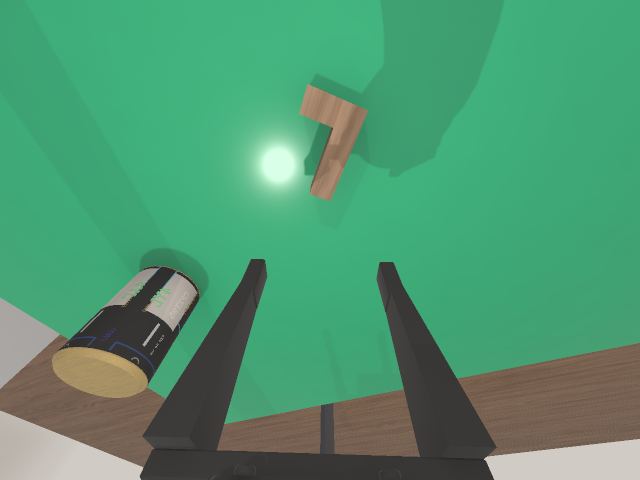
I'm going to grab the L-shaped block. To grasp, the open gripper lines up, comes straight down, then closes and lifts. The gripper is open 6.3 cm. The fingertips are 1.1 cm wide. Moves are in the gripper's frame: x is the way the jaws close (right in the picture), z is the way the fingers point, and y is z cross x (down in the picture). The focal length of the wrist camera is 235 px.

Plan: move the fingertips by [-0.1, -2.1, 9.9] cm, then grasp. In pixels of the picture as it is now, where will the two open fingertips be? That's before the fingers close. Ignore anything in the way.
[286, 177] and [358, 179]

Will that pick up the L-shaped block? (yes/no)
yes

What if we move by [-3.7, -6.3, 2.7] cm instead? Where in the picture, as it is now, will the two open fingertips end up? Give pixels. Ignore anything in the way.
[193, 139] and [313, 142]

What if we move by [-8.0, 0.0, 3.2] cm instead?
[160, 235] and [252, 237]
